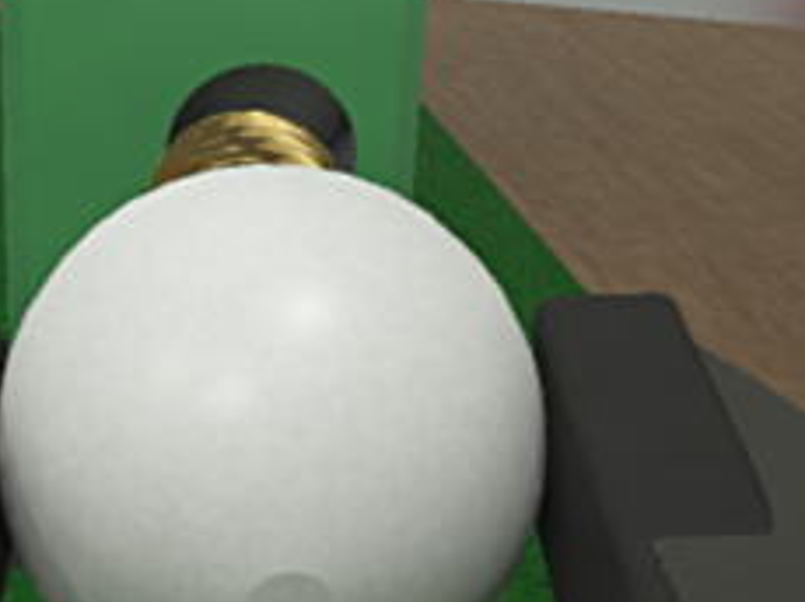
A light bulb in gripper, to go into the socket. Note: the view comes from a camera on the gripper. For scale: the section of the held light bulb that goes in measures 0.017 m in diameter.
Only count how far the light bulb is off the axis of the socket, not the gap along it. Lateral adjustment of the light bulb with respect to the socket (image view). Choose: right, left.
Right
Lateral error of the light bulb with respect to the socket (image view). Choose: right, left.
Left
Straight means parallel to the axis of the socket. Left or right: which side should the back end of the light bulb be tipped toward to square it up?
Left
